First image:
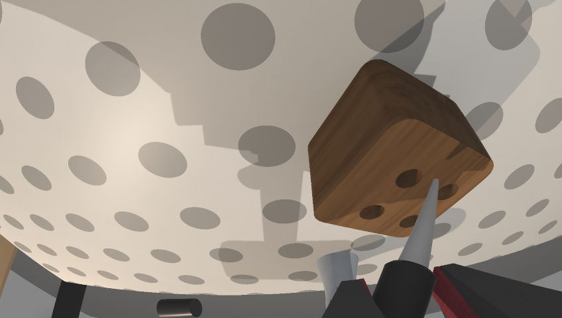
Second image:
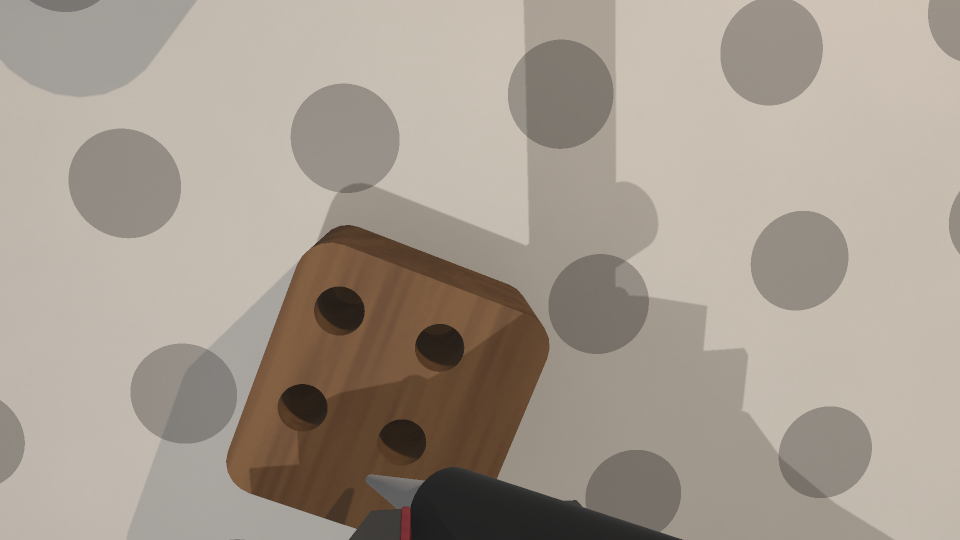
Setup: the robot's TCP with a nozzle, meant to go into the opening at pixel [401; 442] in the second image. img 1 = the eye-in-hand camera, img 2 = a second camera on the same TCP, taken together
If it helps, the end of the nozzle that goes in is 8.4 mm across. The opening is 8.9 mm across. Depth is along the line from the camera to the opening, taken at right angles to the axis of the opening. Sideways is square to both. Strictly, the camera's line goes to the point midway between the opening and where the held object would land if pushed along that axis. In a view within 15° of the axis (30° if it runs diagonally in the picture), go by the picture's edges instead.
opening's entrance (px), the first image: (409, 178)
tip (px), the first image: (436, 180)
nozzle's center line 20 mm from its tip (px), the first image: (420, 241)
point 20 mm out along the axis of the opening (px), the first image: (428, 236)
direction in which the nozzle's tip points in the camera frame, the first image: [0.46, -0.74, 0.49]
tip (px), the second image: (369, 479)
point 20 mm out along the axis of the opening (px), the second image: (398, 490)
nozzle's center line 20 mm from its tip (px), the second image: (422, 501)
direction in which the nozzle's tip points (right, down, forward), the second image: [-0.53, 0.05, 0.85]
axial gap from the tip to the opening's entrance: 4.6 mm
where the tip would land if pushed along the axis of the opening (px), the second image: (371, 468)
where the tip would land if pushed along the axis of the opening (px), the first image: (431, 168)

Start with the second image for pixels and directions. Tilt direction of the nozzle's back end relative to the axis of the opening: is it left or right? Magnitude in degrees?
right, 26 degrees

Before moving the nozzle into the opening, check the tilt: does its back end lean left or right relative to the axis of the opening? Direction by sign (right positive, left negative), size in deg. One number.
+26

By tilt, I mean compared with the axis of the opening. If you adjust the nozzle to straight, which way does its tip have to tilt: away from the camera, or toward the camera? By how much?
Toward the camera, 16 degrees

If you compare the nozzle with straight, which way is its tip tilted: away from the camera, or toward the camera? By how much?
Away from the camera, 16 degrees

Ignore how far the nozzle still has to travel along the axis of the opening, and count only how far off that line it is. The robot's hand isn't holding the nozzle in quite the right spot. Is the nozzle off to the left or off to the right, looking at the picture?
It's off to the left.

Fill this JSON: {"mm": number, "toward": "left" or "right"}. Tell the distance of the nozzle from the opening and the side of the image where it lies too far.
{"mm": 4.9, "toward": "left"}

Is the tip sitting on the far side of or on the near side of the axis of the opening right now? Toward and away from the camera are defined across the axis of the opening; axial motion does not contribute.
far side

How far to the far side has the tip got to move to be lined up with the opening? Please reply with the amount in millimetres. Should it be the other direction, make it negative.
-5.6
